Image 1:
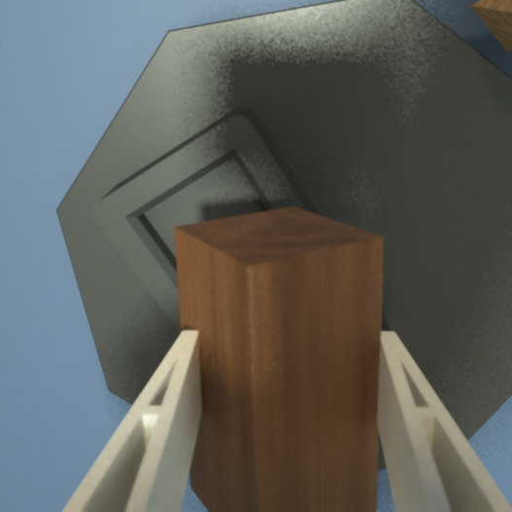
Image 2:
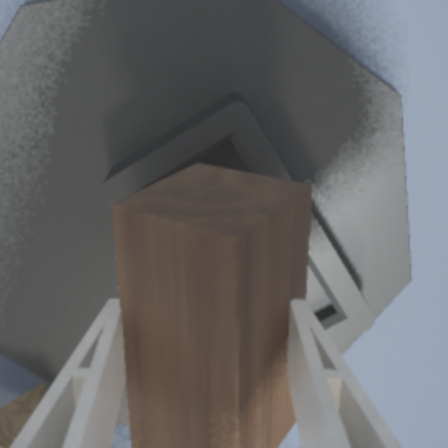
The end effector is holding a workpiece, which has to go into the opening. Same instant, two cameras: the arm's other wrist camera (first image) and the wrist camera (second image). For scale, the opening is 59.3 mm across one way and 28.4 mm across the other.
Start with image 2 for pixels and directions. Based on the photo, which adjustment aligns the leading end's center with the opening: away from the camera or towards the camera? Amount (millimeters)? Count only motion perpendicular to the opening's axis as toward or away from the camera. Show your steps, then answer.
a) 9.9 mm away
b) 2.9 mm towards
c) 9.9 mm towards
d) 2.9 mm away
Image 2: leading end at (251, 292), opening at (242, 258)
Image 1: leading end at (240, 346), opening at (249, 286)
Let g be the gap along the axis, d the offset away from image 2's camera, and s the offset to the right in image 2
s ≈ 0.9 mm
In image 2 it looks 7.9 mm out along the axis: 0.42 g + 0.91 d - 0.01 s = 7.9
In image 1 it looks 13.1 mm out along the axis: 0.41 g - 0.87 d + 0.29 s = 13.1
Solving: g = 25.1 mm, d = -2.9 mm
Answer: d
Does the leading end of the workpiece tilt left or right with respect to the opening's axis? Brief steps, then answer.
Leading end at (251, 292)
20 mm back along its center line: (203, 335)
If it were straight, that would be at (258, 340)
The difference has a component of 55.0 px left
At about 4.98 px/mm, that's 55.0 / 4.98 = 11.0 mm
Its back end leans asin(11.0 / 20) = 33° that way, so its leading end points right
Answer: Right
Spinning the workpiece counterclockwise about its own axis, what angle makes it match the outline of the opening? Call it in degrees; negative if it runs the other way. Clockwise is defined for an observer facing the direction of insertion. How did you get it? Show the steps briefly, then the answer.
Across its leading end, its midline runs from (203, 277) to (304, 309)
Matched to the opening, that would run from (210, 304) to (297, 278)
So it's rolled about 32° clockwise
Answer: 32
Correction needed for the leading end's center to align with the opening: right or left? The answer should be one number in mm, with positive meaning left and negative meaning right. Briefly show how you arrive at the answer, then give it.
Leading end at (251, 292), opening at (242, 258)
Gap along the axis ≈ 25.2 mm
Pushed straight in, it lands at (244, 248)
Its miss has a component of 3.3 px right
Scale that way ≈ 3.67 px/mm
Offset = 3.3 / 3.67 = 0.9 mm
Answer: 0.9
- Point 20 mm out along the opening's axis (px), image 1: (244, 322)
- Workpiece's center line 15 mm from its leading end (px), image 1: (278, 375)
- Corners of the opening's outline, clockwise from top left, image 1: (135, 219), (232, 159), (357, 349), (265, 398)
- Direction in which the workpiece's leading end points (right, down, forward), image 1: [-0.54, -0.21, 0.82]
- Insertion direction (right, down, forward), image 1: [0.02, -0.31, 0.95]
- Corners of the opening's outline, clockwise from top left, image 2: (138, 197), (231, 141), (339, 316), (252, 361)
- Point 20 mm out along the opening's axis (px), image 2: (247, 293)
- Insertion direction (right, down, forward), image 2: [0.01, -0.32, 0.95]
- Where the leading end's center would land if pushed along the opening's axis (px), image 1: (248, 297)
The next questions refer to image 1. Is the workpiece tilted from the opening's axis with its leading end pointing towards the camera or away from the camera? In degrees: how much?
Away, 10°
